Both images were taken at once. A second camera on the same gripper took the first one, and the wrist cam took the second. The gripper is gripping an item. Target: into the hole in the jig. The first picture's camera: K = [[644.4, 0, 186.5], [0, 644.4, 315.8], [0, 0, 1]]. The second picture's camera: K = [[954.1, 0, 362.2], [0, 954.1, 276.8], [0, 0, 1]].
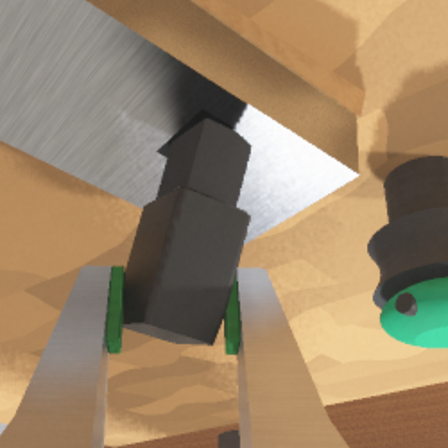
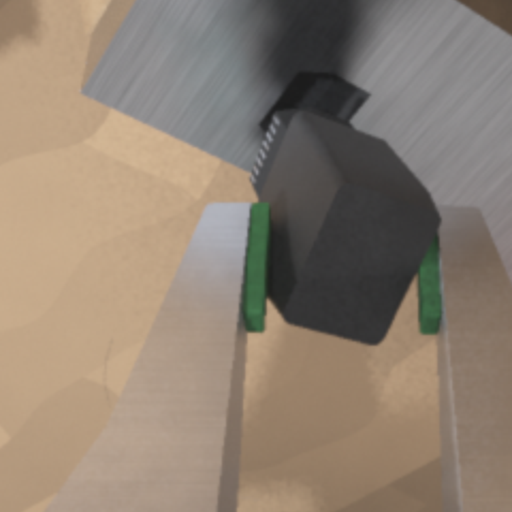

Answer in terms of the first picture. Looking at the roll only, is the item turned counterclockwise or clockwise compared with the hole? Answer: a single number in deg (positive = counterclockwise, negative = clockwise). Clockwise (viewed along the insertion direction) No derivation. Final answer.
8
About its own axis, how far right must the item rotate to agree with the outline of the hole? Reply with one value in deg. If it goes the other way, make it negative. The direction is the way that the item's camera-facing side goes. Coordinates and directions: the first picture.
8
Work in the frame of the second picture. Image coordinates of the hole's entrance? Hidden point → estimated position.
(310, 115)
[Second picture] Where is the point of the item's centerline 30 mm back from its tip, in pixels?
(342, 236)
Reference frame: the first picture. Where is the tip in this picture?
(213, 141)
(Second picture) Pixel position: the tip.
(295, 156)
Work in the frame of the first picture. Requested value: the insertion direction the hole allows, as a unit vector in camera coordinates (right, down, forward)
[0.09, -0.89, 0.44]
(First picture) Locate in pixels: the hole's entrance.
(201, 144)
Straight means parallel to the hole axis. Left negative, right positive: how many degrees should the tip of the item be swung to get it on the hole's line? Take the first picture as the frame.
-10°
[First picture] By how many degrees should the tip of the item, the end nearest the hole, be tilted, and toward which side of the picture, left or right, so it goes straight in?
10° to the left
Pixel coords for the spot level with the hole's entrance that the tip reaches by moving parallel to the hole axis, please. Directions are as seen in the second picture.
(294, 142)
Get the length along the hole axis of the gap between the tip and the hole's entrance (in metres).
0.003 m
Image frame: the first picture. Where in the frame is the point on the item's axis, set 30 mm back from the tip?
(174, 287)
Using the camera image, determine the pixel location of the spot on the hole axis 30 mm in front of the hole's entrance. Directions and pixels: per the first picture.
(188, 270)
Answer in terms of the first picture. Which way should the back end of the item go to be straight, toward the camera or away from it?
Toward the camera, by 18°.
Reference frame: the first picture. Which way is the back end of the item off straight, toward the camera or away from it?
Away from the camera, by 18°.
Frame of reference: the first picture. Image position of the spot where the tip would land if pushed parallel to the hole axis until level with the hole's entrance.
(215, 127)
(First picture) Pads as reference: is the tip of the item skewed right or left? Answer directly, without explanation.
Right
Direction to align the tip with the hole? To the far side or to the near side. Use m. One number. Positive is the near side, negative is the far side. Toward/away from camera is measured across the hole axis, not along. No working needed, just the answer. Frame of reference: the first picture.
-0.005
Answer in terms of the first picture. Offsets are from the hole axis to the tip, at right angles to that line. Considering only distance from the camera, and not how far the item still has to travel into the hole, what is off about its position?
It is too close to the camera
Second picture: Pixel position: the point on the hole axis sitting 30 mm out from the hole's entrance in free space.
(322, 251)
